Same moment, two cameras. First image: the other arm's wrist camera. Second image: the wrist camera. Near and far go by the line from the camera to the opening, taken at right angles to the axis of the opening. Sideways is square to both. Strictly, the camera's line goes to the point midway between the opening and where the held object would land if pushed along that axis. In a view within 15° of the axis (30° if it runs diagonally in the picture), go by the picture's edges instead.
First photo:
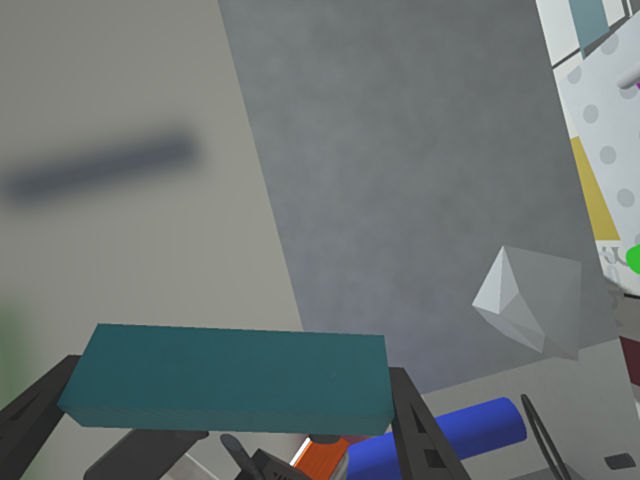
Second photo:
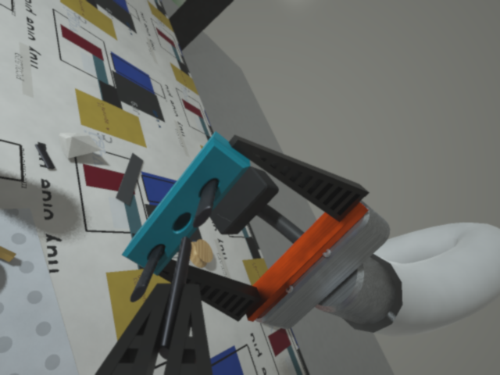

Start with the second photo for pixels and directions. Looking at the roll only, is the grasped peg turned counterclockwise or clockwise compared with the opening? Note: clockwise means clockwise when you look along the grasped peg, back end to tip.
Counterclockwise

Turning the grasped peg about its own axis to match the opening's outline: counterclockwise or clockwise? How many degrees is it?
Clockwise, 35°

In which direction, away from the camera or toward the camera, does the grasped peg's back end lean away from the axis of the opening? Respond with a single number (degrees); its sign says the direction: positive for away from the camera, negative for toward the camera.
21

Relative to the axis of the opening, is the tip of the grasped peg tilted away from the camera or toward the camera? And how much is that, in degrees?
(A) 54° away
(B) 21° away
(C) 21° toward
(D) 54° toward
C

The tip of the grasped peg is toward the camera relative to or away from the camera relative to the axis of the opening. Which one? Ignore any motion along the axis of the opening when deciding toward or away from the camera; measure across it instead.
Toward

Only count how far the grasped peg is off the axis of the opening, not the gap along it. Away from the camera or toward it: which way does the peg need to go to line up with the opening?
away

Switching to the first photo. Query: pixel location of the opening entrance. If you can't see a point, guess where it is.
(253,403)

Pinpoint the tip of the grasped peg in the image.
(230,442)

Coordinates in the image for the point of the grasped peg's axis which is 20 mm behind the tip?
(252,473)

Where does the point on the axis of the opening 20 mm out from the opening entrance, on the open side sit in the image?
(258,429)

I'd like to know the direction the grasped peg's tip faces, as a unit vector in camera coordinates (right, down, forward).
[-0.24, -0.82, -0.52]

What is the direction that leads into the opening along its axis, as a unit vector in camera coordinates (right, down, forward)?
[0.07, -0.71, -0.71]

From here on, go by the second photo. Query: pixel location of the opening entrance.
(181,222)

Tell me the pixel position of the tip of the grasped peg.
(186,244)

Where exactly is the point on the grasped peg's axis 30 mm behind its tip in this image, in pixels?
(169,334)

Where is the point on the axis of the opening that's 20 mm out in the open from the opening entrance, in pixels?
(172,247)

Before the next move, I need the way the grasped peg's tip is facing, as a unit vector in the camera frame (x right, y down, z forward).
[-0.01, -0.67, 0.74]

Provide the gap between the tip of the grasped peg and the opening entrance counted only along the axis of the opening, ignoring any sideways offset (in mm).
27 mm

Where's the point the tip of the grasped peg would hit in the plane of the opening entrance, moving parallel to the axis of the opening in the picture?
(196,211)

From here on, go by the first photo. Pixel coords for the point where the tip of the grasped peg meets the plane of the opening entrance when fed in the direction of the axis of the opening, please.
(219,409)

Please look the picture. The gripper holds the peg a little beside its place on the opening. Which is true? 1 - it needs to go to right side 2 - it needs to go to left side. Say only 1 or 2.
1

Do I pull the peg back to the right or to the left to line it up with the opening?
right
